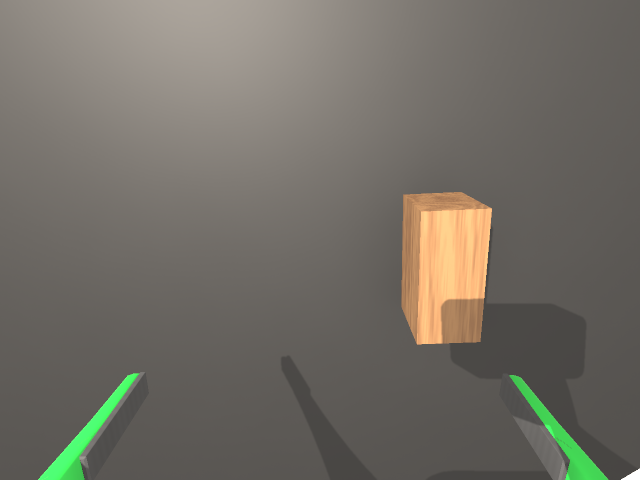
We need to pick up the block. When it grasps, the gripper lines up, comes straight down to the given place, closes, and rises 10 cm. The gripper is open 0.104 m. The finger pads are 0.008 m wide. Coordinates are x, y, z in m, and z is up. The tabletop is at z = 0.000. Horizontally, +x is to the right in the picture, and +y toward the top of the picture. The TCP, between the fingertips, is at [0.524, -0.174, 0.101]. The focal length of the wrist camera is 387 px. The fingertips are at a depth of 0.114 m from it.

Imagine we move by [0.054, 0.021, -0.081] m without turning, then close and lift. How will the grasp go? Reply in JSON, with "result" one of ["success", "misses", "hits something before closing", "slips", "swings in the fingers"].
{"result": "success"}
